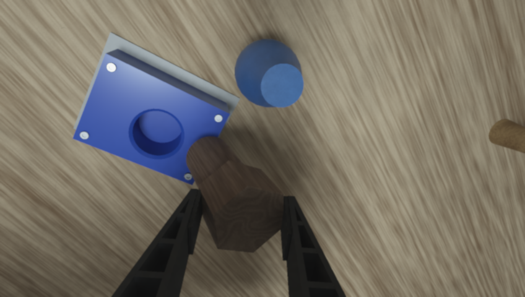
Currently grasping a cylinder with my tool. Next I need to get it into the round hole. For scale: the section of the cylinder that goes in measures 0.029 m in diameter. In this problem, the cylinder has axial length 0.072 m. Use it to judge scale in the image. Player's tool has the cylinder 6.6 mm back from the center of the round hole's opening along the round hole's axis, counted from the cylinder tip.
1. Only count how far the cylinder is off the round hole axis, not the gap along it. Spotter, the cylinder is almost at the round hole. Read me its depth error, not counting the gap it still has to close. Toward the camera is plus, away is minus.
-8 mm
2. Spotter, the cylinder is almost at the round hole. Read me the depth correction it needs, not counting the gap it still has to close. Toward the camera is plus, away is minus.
+8 mm
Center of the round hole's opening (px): (157, 134)
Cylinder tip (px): (208, 157)
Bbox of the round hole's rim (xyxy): [131, 111, 181, 156]
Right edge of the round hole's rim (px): (181, 138)
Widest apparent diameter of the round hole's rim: 50 px
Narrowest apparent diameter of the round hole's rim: 44 px
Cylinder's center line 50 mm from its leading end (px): (235, 197)
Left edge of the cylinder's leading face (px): (186, 156)
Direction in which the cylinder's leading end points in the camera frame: [-0.40, -0.41, 0.82]
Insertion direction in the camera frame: [-0.17, -0.39, 0.91]
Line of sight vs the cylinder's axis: 30°
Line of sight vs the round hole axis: 21°
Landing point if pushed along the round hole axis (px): (208, 153)
